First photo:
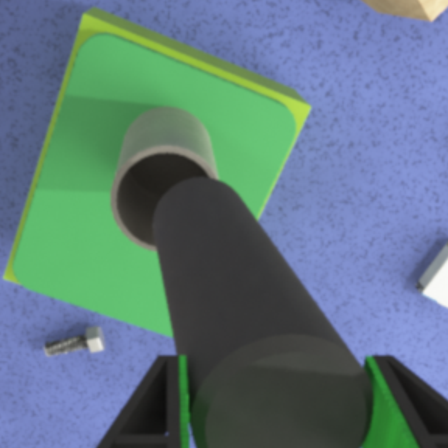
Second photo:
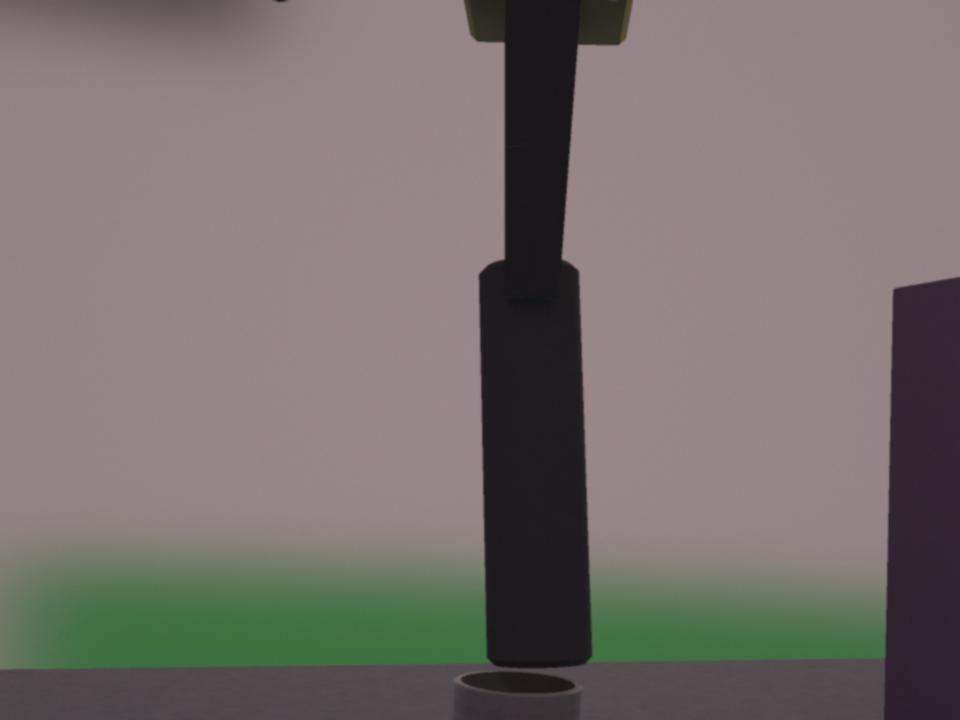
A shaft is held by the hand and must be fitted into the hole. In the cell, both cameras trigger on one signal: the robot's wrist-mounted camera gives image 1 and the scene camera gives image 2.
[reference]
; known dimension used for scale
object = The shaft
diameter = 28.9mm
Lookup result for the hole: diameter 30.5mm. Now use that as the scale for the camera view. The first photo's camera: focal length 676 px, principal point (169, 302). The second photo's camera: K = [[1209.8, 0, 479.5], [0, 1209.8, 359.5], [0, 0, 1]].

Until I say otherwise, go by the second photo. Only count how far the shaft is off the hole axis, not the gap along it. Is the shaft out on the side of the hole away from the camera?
Yes
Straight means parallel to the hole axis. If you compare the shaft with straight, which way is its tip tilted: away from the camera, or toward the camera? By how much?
Toward the camera, 4 degrees
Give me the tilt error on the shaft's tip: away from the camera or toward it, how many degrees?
Toward the camera, 4°
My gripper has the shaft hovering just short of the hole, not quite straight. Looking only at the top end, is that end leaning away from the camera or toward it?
Away from the camera.
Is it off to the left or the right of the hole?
right
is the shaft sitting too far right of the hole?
yes
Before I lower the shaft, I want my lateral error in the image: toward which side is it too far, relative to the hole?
The right.
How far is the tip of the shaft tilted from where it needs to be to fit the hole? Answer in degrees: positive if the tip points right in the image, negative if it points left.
+4°
